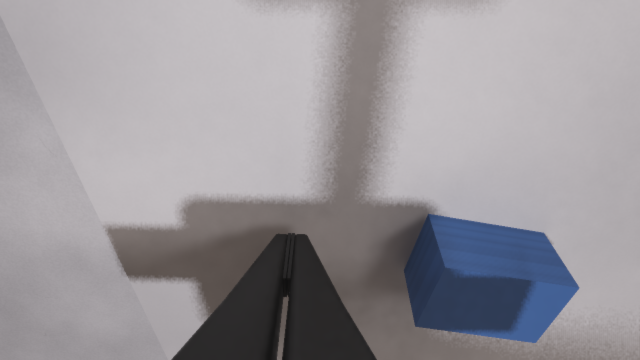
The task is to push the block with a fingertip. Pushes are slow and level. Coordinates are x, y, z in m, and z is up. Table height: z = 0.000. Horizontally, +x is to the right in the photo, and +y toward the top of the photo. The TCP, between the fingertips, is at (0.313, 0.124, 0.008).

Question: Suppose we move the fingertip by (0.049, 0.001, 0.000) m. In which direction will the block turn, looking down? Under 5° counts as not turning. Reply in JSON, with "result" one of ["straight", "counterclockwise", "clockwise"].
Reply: {"result": "clockwise"}

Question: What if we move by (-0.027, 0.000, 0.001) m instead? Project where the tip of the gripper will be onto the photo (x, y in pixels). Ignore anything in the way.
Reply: (210, 242)

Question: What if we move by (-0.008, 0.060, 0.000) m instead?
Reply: (250, 60)
